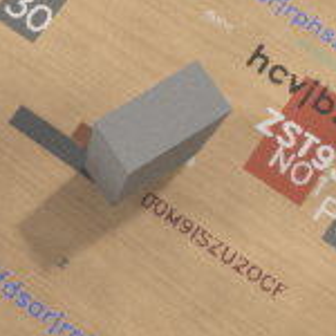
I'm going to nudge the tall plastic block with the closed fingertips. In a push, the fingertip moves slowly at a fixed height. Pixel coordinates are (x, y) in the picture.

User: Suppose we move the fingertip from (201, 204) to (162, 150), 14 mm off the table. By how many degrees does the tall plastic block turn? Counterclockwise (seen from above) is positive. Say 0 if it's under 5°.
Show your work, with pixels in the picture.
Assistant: In the picture, it goes mostly up.
The center of mass is at (150, 140). Projected to the push's height, it's at (144, 152).
The push's line passes right of the center of mass.
Pushing up, right of the center of mass, turns it counterclockwise.
Answer: 25
